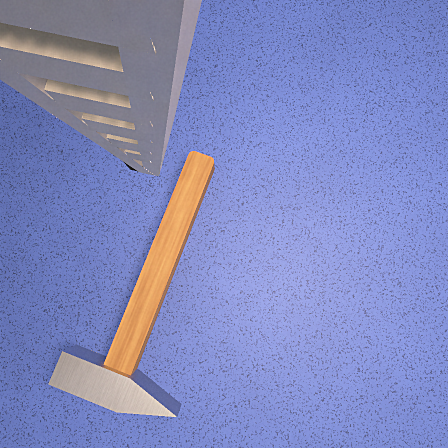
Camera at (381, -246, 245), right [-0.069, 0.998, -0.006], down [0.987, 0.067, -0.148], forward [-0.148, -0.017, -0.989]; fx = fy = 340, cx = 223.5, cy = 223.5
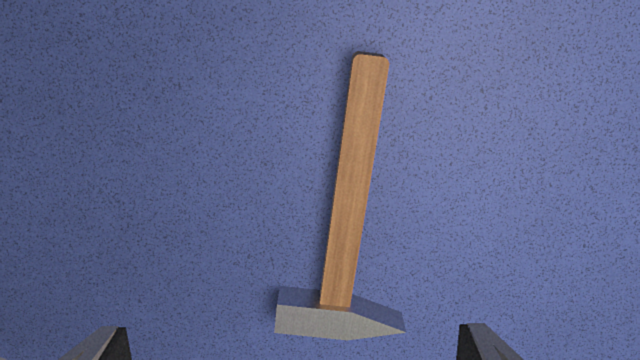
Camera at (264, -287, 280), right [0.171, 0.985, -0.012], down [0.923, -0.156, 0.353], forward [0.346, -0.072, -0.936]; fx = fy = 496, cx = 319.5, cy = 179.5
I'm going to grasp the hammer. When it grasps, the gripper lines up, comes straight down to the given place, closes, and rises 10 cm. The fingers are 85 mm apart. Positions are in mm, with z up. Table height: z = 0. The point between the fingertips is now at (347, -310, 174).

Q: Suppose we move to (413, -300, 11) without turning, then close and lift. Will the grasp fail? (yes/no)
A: no

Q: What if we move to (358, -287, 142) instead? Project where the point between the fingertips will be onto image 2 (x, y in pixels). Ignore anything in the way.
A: (372, 296)

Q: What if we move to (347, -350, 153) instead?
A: (168, 316)
